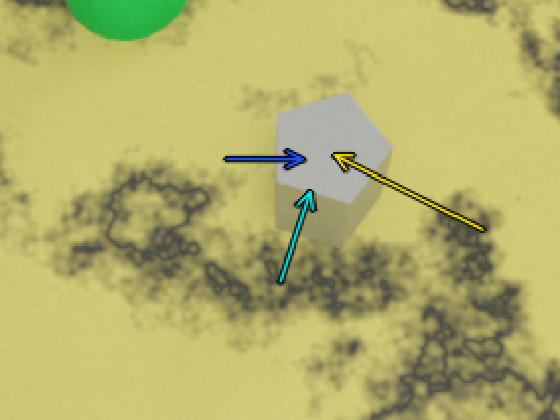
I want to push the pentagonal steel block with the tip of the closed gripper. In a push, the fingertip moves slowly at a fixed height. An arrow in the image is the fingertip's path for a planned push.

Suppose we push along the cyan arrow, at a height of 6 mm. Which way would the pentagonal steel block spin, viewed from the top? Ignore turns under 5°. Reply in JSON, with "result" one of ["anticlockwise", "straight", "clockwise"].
{"result": "clockwise"}
